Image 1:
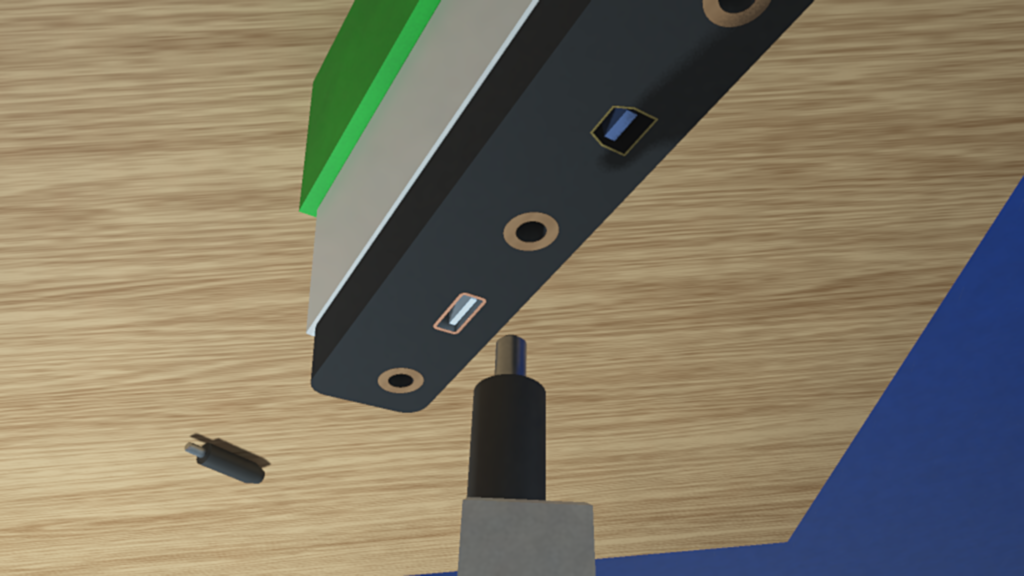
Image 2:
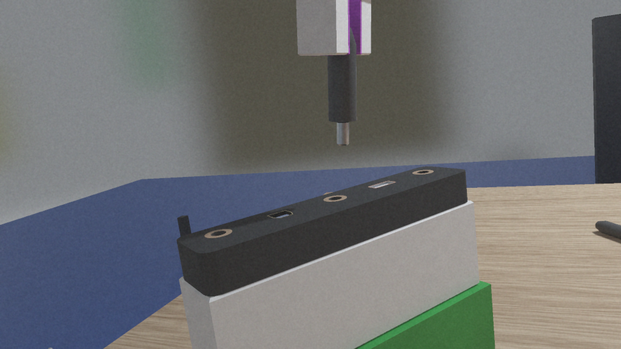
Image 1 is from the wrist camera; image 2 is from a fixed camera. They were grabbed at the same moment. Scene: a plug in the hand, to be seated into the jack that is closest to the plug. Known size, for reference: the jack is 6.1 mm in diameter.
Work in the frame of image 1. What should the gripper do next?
Tilt the plug's rear end 6 degrees right, pivoting on its tip. Shift the plug 6.0 mm right and 2.0 mm towards the camera. Then slide it straight in.
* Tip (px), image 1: (511, 340)
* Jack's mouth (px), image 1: (531, 231)
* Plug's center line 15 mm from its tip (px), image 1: (509, 414)
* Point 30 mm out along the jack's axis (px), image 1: (548, 359)
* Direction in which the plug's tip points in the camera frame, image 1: [0.02, -0.78, 0.63]
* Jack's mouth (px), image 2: (335, 198)
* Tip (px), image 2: (342, 145)
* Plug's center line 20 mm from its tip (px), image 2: (342, 99)
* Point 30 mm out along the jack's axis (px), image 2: (327, 133)
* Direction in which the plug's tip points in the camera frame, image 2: [0.03, 0.97, 0.23]
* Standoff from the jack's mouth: 23.7 mm
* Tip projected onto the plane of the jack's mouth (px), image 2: (349, 196)
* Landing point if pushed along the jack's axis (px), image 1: (501, 242)
